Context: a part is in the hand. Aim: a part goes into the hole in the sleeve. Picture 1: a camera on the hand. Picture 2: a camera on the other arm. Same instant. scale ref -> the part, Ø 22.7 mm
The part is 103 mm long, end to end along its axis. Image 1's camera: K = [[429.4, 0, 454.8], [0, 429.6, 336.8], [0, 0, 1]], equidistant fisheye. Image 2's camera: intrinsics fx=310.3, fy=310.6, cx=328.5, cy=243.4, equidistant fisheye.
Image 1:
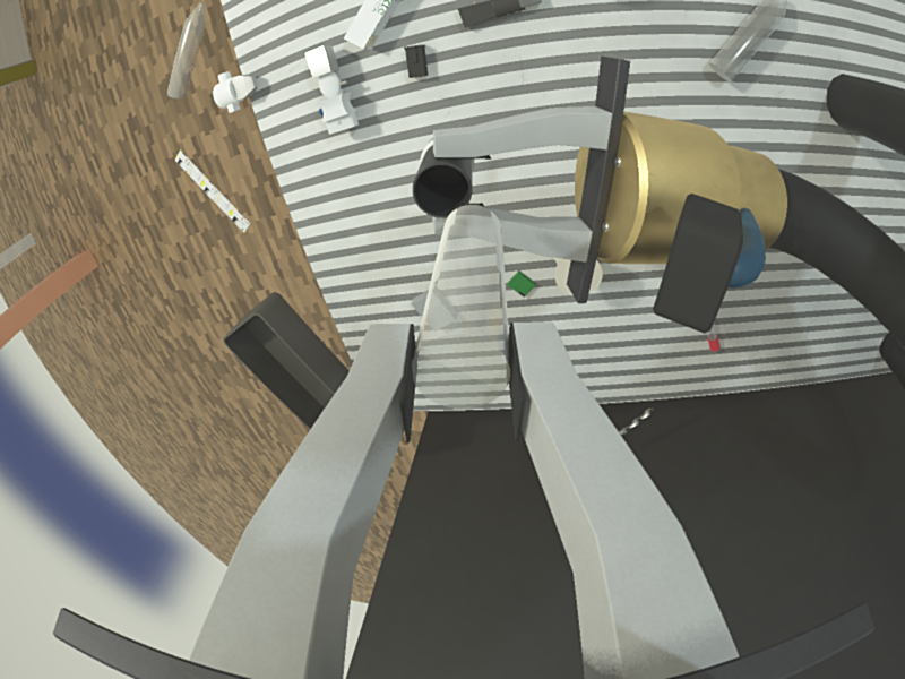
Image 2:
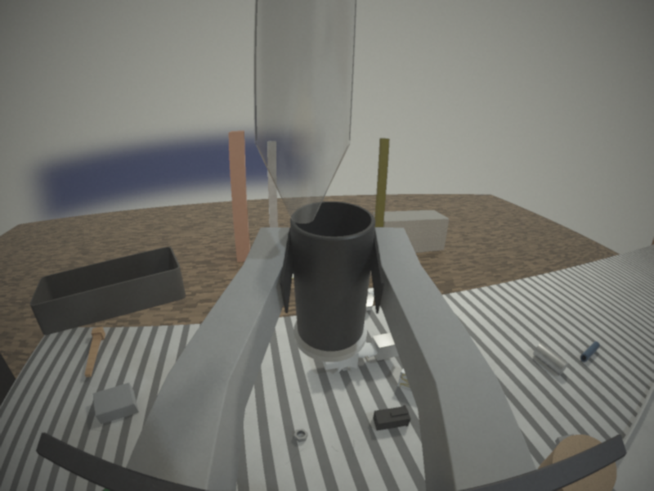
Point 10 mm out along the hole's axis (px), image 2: [333, 187]
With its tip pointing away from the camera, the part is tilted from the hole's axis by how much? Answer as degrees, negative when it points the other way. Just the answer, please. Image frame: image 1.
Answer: 1
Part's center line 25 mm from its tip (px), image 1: [472, 236]
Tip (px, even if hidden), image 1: [474, 214]
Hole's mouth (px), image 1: [441, 190]
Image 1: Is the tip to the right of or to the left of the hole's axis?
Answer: Right
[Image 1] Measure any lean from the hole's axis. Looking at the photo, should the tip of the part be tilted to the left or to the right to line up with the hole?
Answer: To the left.
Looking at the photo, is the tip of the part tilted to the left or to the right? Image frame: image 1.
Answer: To the right.
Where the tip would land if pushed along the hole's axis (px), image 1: [474, 208]
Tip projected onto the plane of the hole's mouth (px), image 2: [303, 240]
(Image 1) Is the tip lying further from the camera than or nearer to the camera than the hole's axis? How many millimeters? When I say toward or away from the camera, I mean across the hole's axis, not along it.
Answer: 7.3 mm further
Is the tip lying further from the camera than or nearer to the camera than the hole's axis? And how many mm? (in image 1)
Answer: 7.3 mm further
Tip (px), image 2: [302, 218]
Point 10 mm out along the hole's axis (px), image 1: [440, 198]
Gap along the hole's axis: 6.6 mm
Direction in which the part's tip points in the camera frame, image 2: [-0.03, 0.87, 0.48]
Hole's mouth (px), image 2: [332, 217]
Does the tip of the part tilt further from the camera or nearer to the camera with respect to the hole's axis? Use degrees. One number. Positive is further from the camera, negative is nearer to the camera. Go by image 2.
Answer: -2
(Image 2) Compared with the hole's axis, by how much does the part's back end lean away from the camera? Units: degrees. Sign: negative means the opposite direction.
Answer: 2
